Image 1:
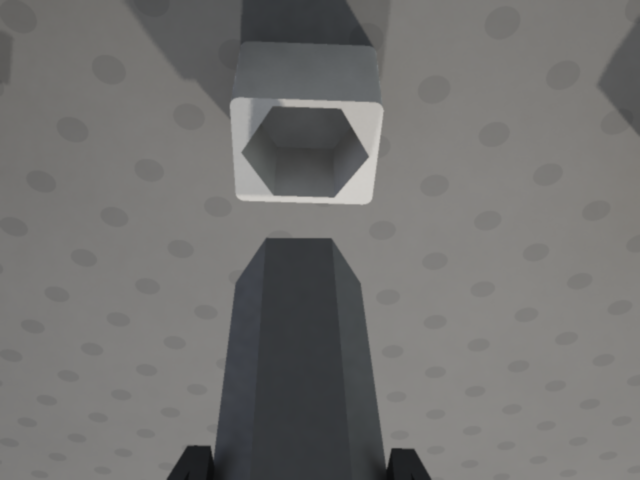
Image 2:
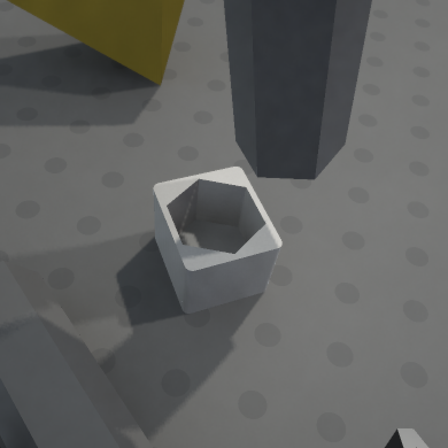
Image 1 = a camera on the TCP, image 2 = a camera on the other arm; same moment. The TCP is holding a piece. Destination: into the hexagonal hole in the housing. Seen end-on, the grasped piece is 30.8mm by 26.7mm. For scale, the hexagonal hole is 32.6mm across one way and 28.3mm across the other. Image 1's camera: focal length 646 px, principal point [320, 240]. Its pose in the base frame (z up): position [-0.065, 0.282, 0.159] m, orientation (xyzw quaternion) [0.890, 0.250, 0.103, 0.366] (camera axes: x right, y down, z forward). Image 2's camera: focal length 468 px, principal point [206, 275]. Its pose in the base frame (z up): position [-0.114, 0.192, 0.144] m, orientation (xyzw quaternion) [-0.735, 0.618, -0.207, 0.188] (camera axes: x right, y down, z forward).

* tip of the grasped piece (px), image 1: [298, 283]
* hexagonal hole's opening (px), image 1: [305, 154]
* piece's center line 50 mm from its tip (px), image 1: [299, 450]
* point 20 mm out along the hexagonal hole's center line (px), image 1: [304, 207]
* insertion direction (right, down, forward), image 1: [0.00, -0.70, 0.71]
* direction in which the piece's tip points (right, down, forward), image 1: [-0.03, -0.56, 0.83]
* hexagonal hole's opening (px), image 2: [216, 214]
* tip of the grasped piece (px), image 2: [289, 142]
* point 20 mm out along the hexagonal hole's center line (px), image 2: [222, 169]
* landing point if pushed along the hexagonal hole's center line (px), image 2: [272, 203]
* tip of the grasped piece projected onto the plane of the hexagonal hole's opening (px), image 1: [300, 212]
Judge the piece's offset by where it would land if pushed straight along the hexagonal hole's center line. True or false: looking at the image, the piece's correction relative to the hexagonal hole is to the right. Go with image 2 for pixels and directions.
False
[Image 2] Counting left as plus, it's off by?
-17.1 mm
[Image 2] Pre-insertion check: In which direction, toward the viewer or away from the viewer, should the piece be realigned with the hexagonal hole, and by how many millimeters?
Toward the viewer, 9.7 mm
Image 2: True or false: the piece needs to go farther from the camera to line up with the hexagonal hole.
False
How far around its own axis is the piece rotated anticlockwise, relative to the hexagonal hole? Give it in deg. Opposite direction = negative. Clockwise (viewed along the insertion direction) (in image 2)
0.6
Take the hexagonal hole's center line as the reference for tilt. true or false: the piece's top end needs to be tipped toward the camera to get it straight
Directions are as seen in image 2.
false
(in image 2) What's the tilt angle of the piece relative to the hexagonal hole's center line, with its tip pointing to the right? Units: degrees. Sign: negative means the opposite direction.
10.1
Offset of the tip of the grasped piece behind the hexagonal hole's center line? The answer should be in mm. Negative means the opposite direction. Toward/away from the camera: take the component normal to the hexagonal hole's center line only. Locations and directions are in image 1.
19.7
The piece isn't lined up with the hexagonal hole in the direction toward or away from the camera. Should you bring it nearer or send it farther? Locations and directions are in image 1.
Nearer
